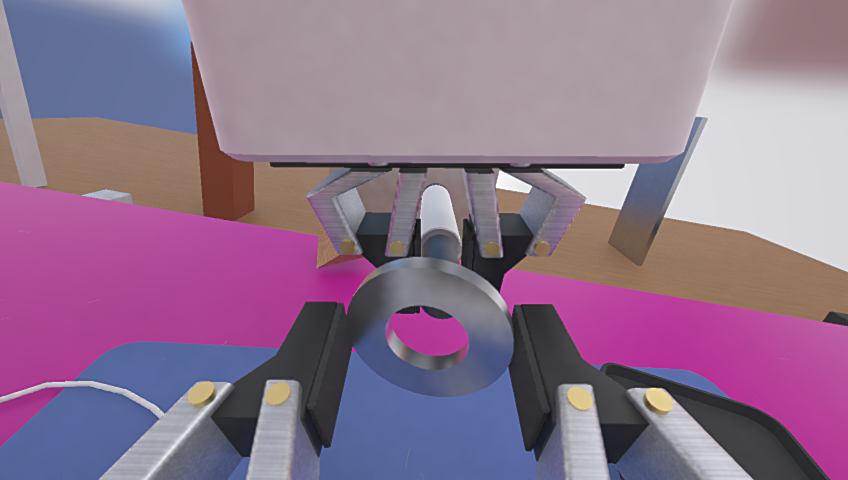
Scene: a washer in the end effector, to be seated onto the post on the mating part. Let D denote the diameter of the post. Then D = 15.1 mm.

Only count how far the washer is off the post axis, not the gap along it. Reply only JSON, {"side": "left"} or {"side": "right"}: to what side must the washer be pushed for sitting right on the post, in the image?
{"side": "right"}

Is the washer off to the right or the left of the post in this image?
The left

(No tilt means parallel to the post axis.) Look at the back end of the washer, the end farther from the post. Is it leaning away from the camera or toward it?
Away

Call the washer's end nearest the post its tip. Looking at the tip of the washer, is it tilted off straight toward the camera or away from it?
Toward

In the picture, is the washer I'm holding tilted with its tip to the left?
No

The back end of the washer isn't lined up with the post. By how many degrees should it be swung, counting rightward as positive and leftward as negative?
+11°
